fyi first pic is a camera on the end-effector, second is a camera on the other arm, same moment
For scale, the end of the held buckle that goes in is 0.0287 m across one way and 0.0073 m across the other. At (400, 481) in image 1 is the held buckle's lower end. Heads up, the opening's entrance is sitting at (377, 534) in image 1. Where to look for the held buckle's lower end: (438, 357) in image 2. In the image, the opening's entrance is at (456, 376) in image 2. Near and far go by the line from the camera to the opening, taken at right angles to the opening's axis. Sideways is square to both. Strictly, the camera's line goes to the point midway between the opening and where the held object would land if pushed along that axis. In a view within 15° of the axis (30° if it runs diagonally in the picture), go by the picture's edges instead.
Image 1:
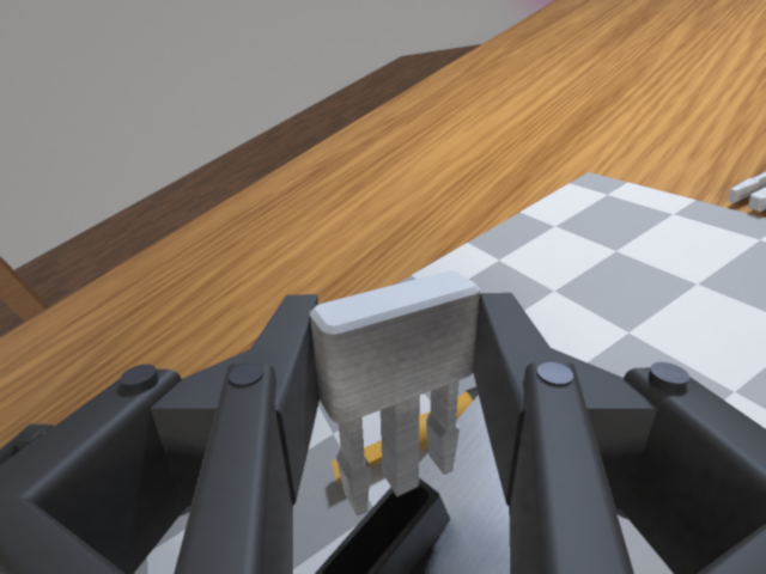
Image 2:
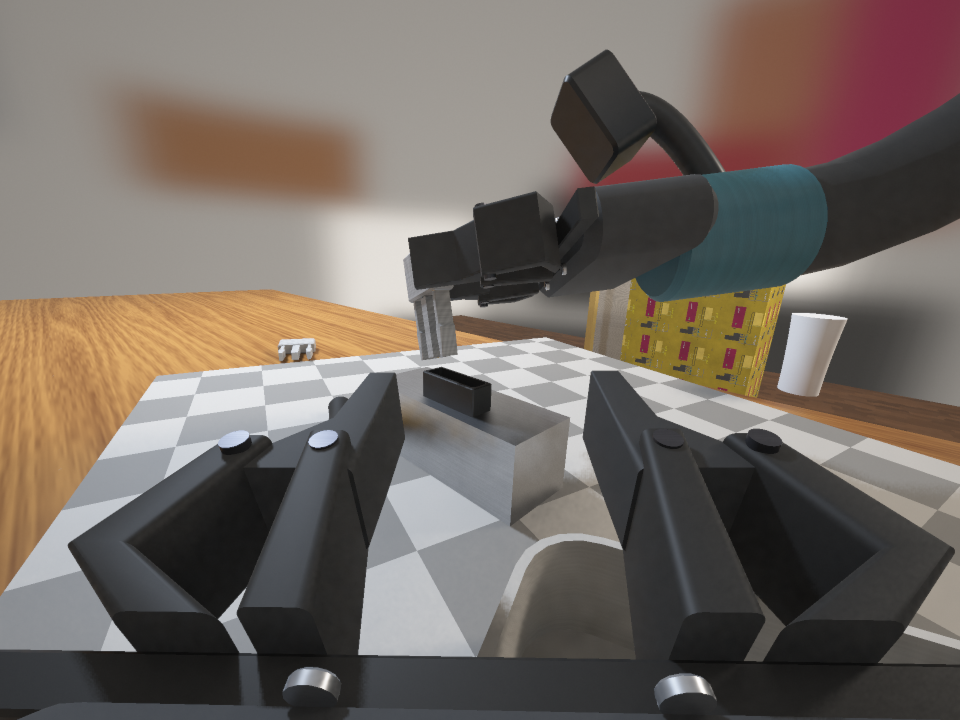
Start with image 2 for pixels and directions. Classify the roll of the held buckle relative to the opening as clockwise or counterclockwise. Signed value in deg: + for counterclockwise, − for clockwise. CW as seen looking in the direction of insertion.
-15

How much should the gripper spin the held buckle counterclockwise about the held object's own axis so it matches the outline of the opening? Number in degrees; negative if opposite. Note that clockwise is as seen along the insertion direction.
+15

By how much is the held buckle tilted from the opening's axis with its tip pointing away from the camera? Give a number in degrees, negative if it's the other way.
-16

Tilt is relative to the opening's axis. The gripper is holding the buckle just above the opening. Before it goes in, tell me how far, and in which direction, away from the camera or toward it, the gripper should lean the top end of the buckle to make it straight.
16 degrees, toward the camera

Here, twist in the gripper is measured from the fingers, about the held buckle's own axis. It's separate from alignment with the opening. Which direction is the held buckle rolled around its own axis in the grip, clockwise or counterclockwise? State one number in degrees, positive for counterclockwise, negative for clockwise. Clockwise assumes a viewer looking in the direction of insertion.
+29

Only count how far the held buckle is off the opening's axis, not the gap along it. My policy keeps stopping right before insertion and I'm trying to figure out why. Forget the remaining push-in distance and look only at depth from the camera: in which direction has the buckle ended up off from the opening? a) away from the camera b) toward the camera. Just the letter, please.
a

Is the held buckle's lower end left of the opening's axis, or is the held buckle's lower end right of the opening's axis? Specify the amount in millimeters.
Left, 8 mm

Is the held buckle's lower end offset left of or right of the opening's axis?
Left

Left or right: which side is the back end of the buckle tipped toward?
Left

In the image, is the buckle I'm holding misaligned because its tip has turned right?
Yes
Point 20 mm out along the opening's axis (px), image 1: (347, 489)
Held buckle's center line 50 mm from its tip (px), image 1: (398, 295)
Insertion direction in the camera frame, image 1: [0.30, 0.77, 0.57]
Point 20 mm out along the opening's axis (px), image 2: (456, 332)
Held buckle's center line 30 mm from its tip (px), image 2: (429, 292)
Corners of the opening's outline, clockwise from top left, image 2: (427, 370), (441, 367), (487, 383), (473, 387)
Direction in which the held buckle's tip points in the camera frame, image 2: [0.13, 0.99, 0.02]
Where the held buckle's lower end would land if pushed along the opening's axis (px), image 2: (438, 371)
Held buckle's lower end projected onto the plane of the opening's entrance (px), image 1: (407, 495)
